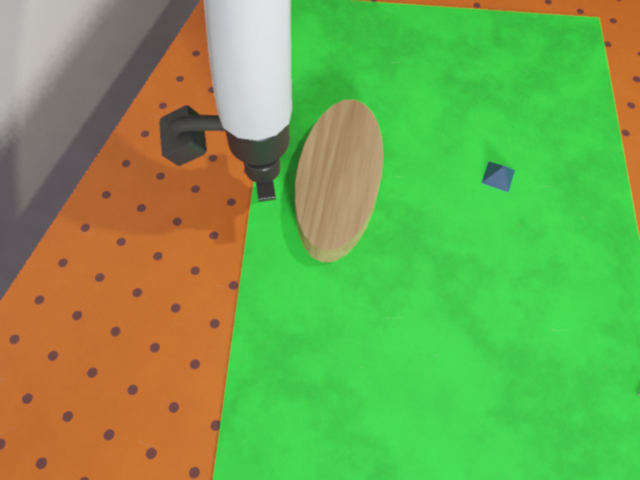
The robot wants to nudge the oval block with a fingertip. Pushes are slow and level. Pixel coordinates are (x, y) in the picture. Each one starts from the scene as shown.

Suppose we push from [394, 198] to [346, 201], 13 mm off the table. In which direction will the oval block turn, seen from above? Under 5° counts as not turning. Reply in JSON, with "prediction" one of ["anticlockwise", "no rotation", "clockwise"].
{"prediction": "clockwise"}

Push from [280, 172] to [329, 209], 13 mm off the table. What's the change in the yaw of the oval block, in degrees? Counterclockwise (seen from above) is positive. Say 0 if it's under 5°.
31

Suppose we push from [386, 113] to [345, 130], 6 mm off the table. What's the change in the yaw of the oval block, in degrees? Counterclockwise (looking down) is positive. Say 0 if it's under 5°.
13

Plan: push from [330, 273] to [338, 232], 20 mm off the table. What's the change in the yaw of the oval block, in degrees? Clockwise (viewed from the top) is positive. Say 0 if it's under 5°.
0
